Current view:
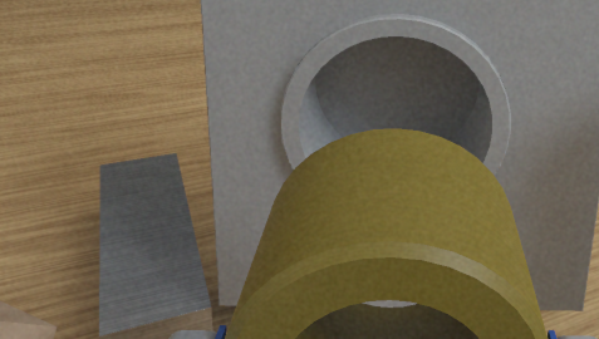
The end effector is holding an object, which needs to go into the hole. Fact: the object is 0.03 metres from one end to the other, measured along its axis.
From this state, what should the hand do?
It's lined up and straight, so push it straight in.
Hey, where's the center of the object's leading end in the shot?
(392, 240)
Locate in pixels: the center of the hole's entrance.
(396, 128)
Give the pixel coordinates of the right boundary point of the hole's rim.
(492, 131)
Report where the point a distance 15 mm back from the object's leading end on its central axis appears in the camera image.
(389, 305)
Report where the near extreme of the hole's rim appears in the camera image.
(399, 36)
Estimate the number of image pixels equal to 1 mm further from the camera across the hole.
4.1
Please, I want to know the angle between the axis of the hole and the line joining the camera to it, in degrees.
25.7
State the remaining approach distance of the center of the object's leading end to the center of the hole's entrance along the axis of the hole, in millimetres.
41.6 mm
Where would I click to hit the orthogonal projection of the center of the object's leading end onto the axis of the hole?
(392, 241)
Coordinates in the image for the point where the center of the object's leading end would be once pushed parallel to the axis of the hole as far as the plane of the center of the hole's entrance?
(396, 128)
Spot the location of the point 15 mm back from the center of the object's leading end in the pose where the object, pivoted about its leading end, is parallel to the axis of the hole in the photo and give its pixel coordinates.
(389, 305)
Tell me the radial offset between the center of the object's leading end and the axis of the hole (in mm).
0.1
